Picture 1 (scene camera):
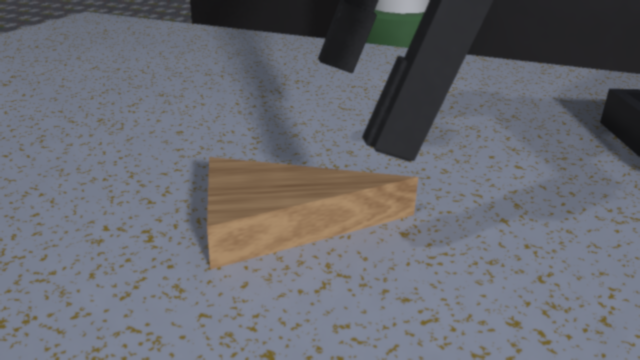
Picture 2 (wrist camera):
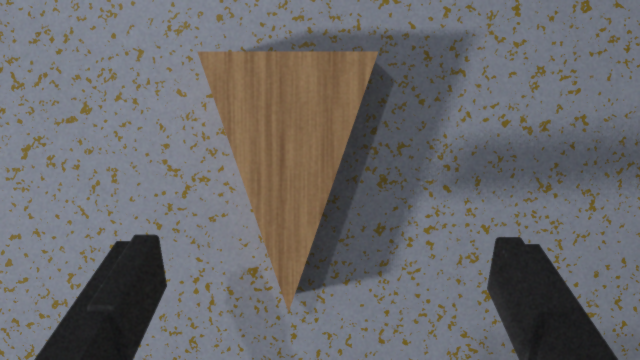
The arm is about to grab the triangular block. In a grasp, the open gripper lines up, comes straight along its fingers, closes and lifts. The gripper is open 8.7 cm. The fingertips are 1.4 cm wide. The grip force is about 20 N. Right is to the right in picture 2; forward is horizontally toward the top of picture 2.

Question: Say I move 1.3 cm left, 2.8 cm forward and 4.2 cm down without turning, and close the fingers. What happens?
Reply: It's held firmly, and lifts cleanly.

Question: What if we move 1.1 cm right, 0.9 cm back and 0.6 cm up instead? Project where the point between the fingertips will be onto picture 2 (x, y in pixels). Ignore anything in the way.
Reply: [367, 302]

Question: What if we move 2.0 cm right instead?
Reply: [400, 262]

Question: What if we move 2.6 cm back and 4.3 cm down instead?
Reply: [326, 303]

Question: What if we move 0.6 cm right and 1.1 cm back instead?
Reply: [348, 301]

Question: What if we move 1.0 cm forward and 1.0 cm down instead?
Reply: [326, 218]
